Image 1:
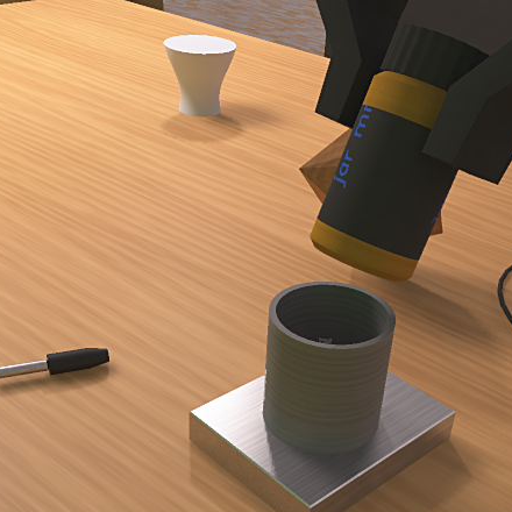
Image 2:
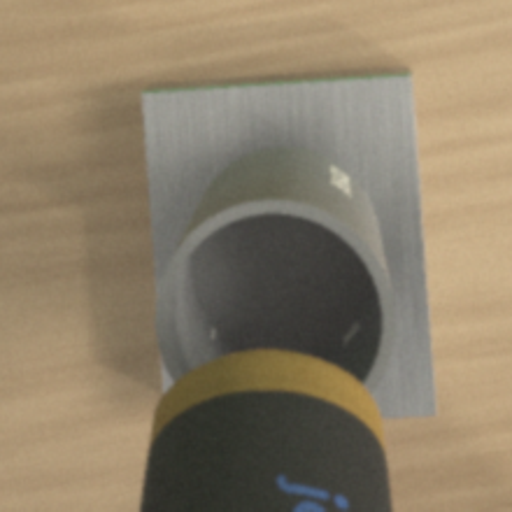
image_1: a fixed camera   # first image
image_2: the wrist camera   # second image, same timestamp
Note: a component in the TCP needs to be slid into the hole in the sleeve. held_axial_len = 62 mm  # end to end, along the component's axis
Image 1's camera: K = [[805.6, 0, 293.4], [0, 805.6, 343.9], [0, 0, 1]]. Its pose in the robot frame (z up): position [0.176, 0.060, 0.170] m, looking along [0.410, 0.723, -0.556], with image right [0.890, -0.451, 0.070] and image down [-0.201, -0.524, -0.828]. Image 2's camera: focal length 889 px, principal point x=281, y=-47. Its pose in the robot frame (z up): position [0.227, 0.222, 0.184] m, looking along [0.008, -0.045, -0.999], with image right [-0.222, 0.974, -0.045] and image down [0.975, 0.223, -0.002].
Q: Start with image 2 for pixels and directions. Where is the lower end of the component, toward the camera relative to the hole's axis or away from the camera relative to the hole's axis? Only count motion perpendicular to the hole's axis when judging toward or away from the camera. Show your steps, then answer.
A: Image 2: leading end at x=267, y=419, hole at x=274, y=320
Image 1: leading end at x=357, y=263, hole at x=332, y=313
Let g be the gap along the axis, d the offset away from image 2's camera, and s the offset to the right in image 2
s ≈ 0.7 mm
In image 2 it looks 12.4 mm out along the axis: 0.38 g + 0.92 d - 0.01 s = 12.4
In image 1 it looks 14.8 mm out along the axis: 0.85 g + 0.32 d + 0.41 s = 14.8
Solving: g = 14.2 mm, d = 7.6 mm
So: Away

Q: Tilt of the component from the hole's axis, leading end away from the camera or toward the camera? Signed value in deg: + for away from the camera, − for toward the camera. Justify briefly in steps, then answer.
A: Leading end at x=267, y=419
10 mm back along its center line: x=266, y=491
If it were straight, that would be at x=262, y=461
The difference has a component of 33.9 px away from the camera
At about 7.98 px/mm, that's 33.9 / 7.98 = 4.2 mm
Its tail end leans asin(4.2 / 10) = 25° that way, so its leading end points toward the camera
So: -25
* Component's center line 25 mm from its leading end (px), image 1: x=392, y=179
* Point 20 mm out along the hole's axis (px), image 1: x=339, y=250
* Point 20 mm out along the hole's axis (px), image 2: x=266, y=384
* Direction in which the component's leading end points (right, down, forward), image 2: [0.00, -0.43, 0.90]
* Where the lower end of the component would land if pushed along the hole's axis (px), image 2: x=273, y=370
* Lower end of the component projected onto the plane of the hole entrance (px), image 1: x=352, y=305

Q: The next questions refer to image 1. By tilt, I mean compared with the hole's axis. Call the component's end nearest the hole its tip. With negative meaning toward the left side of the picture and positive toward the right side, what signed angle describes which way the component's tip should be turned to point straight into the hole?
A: +16°

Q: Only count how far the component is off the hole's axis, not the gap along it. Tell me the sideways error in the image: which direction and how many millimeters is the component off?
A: Right, 5.4 mm
